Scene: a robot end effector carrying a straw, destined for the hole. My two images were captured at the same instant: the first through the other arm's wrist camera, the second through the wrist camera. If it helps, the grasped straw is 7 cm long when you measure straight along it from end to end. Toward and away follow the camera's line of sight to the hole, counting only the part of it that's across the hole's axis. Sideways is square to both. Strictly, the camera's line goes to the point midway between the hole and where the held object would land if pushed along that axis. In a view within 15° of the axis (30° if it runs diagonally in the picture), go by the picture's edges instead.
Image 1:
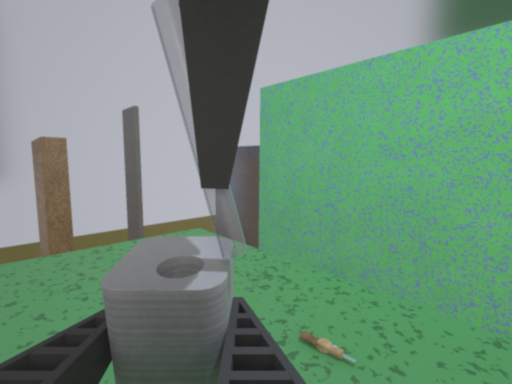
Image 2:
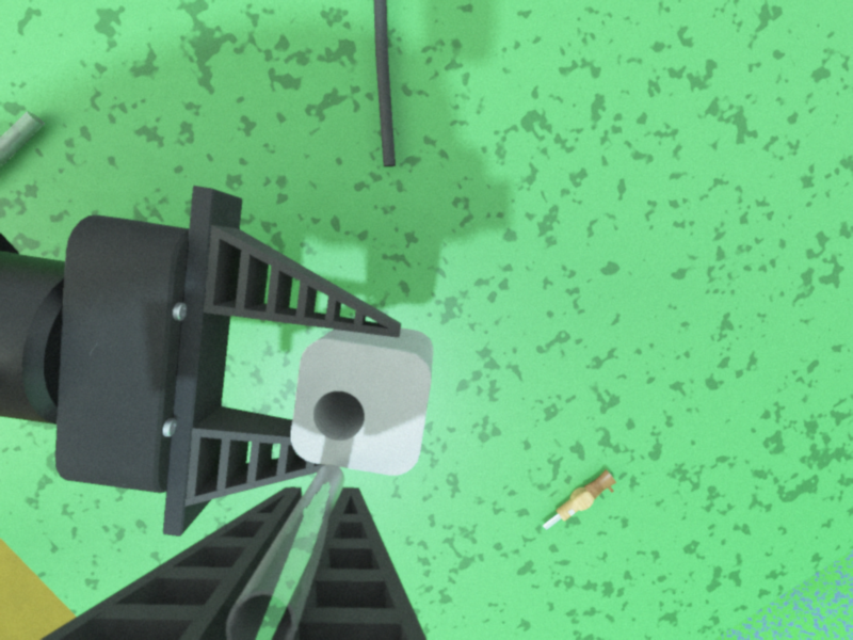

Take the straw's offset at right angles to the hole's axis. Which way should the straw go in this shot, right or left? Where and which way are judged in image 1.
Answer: It should go left.

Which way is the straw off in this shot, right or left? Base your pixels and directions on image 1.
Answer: It's off to the right.

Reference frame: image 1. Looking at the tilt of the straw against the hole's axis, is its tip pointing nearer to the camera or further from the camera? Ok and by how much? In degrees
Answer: nearer, 8°

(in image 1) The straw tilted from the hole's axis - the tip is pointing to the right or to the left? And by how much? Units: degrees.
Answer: right, 13°

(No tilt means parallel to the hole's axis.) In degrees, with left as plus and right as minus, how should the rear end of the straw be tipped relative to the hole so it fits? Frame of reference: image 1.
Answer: -13°
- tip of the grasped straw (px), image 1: (234, 253)
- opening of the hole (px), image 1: (180, 266)
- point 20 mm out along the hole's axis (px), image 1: (176, 201)
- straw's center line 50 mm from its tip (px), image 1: (187, 83)
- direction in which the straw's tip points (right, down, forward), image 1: [0.25, 0.96, 0.14]
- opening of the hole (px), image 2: (338, 415)
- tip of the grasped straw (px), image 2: (329, 479)
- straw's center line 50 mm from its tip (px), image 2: (294, 555)
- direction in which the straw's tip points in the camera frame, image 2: [-0.10, 0.10, 0.99]
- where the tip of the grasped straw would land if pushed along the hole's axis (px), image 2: (333, 472)
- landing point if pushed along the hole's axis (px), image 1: (234, 265)

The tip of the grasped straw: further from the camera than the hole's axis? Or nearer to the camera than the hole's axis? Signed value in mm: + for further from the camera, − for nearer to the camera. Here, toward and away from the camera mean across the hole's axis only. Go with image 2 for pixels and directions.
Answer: 15.0
